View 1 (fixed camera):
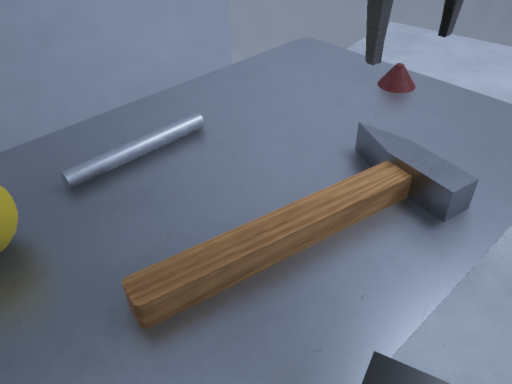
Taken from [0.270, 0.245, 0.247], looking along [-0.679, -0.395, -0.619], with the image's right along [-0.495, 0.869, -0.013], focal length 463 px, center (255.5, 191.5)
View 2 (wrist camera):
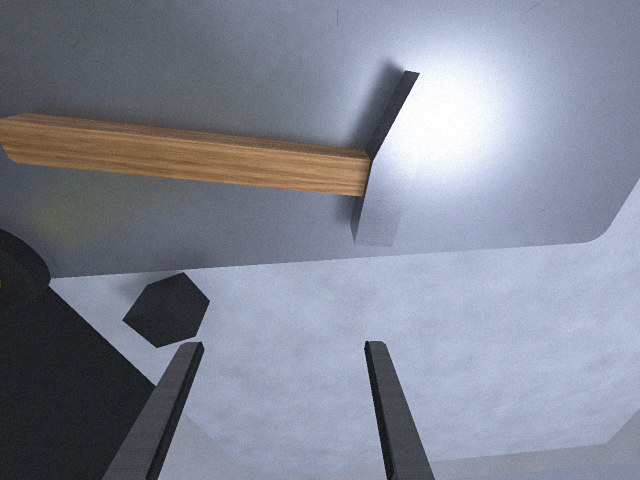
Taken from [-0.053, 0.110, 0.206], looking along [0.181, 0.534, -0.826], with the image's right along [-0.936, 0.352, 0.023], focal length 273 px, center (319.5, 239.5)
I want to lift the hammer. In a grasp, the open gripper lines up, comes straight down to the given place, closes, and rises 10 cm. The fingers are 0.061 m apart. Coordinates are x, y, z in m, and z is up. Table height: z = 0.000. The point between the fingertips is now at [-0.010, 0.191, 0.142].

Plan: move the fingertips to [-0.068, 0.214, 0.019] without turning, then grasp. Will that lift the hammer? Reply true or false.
true

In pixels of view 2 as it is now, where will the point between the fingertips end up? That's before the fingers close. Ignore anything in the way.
[381, 201]

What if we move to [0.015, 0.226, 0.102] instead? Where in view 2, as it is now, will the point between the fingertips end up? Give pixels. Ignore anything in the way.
[277, 328]

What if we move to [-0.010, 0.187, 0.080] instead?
[291, 243]
